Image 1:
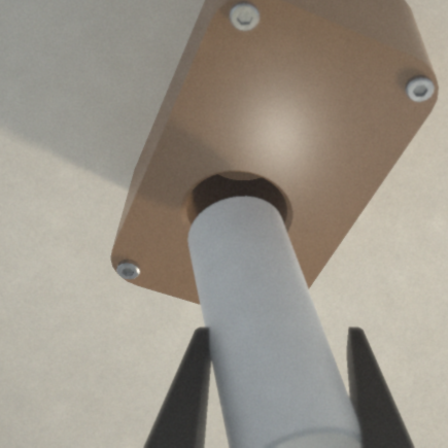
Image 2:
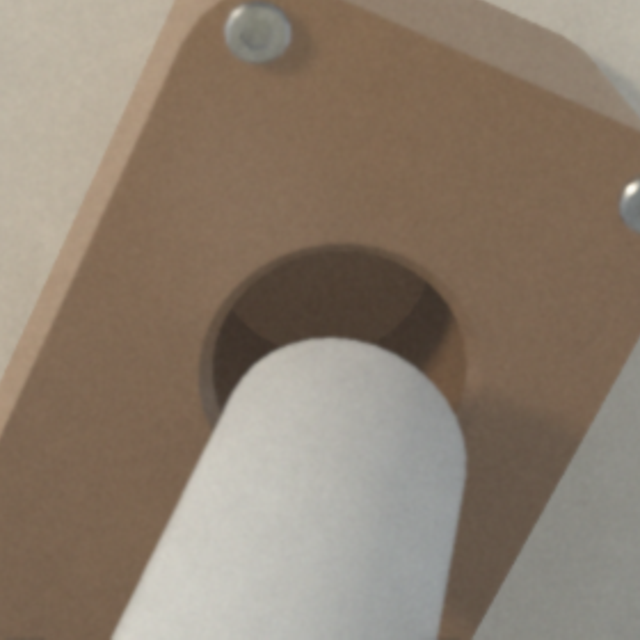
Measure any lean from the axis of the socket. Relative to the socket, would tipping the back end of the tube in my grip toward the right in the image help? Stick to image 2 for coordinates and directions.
Yes

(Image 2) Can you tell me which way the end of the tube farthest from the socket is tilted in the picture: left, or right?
Left

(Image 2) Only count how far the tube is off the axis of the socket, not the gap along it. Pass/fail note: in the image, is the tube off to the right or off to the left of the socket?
Off to the left

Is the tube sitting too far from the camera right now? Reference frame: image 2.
Yes
